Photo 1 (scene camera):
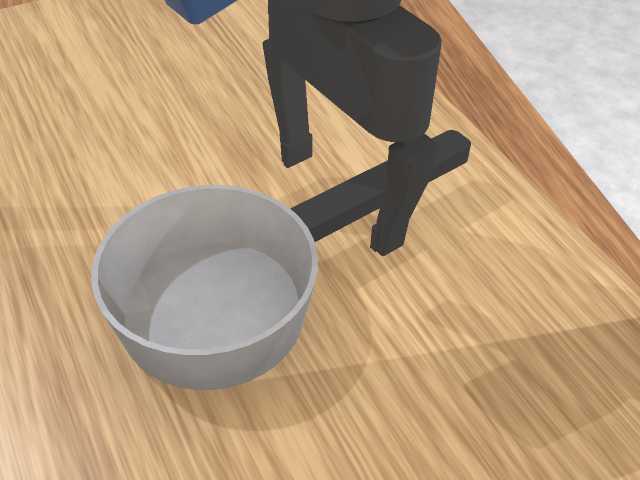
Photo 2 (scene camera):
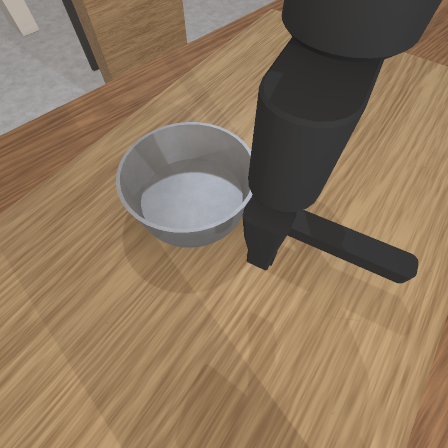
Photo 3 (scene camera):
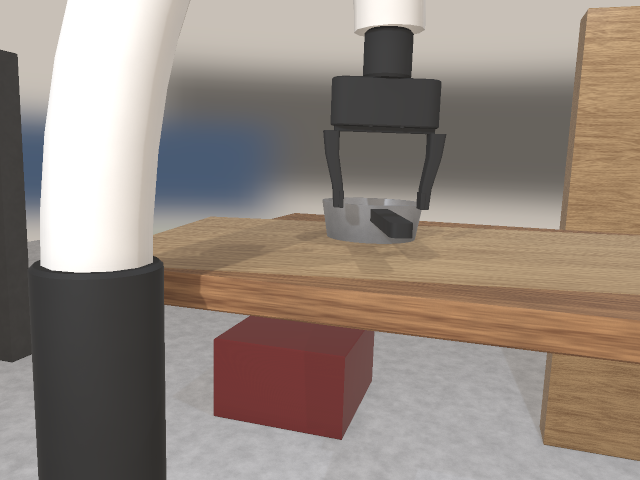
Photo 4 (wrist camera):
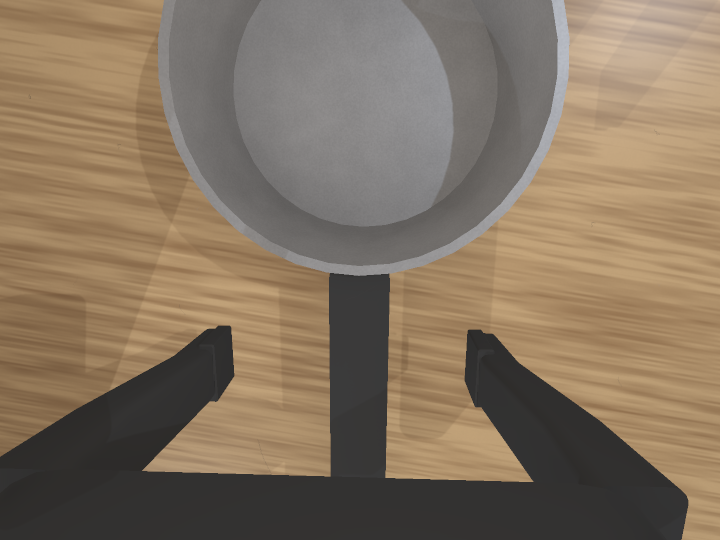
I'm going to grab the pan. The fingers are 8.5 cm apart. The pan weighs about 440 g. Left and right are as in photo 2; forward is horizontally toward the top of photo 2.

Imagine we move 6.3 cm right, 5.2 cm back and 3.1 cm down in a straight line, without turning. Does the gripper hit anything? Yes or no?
No
